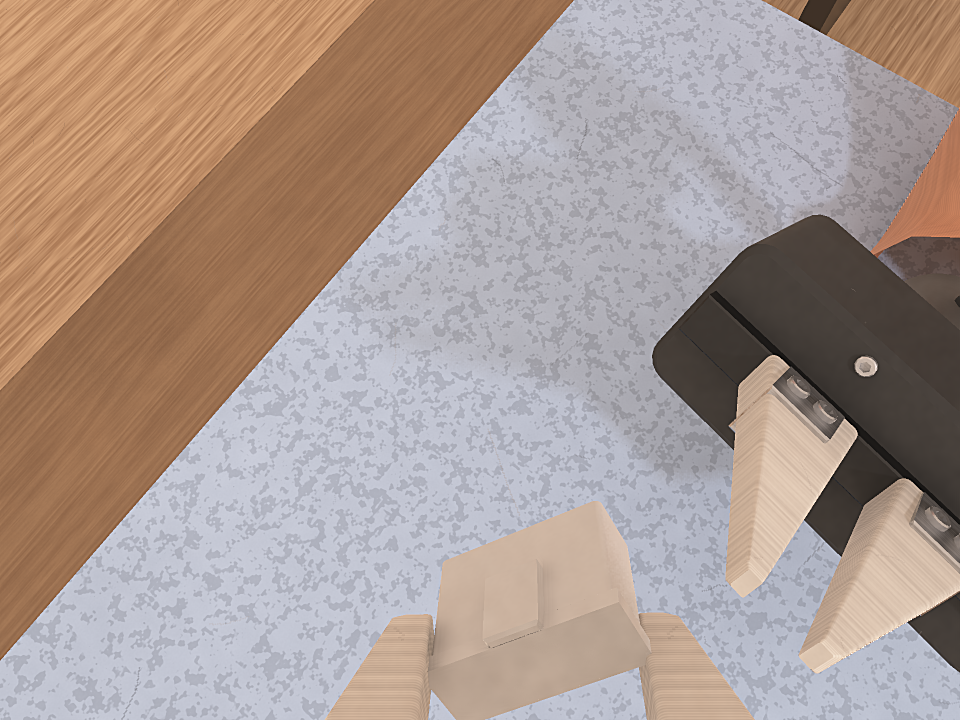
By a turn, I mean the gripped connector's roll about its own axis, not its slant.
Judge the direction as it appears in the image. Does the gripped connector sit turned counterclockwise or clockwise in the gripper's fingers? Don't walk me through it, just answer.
counterclockwise
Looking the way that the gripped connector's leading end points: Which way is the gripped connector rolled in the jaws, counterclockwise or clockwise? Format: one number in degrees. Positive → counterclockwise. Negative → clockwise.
26
